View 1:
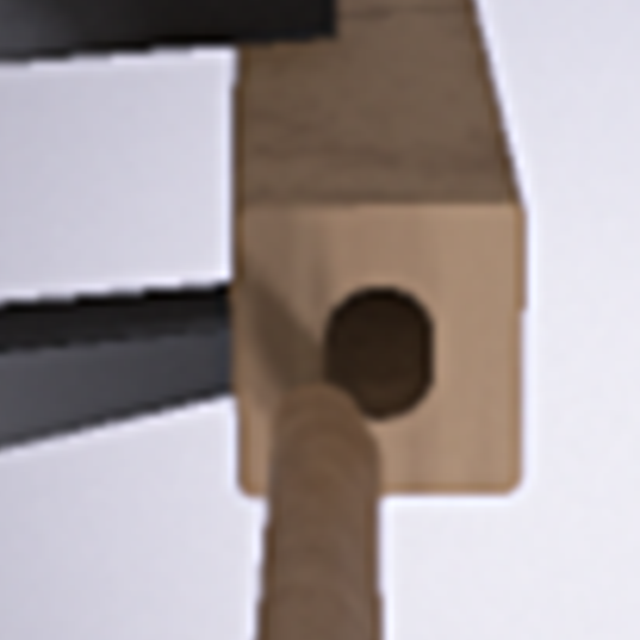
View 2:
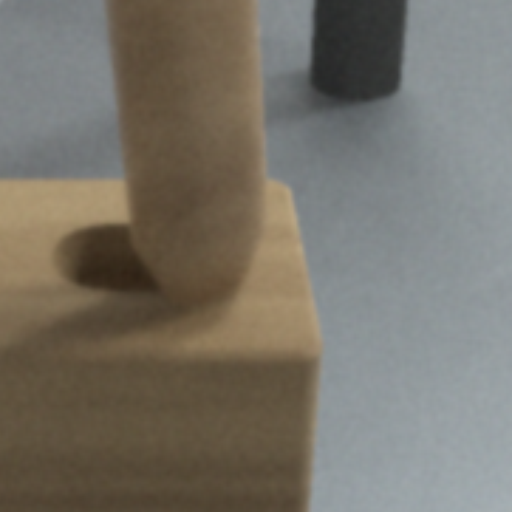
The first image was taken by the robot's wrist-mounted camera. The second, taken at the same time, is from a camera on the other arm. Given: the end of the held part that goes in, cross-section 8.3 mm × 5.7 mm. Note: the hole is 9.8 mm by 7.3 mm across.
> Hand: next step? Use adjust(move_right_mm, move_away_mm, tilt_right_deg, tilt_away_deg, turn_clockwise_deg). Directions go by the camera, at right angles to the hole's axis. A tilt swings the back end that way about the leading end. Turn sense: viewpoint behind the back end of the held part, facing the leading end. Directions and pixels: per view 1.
adjust(3.7, -4.2, 2, 5, 30)
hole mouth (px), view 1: (379, 354)
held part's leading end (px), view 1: (327, 418)
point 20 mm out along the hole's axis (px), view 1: (394, 505)
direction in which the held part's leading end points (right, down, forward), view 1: [0.05, -0.26, 0.96]
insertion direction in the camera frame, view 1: [0.01, -0.35, 0.94]
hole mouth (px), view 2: (131, 255)
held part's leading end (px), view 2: (204, 283)
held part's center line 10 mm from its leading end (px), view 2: (192, 140)
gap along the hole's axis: 0.4 mm
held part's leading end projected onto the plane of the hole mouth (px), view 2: (204, 289)
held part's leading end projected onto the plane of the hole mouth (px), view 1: (326, 415)
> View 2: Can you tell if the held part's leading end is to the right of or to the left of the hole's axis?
right
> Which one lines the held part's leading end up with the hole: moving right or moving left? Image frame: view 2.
left
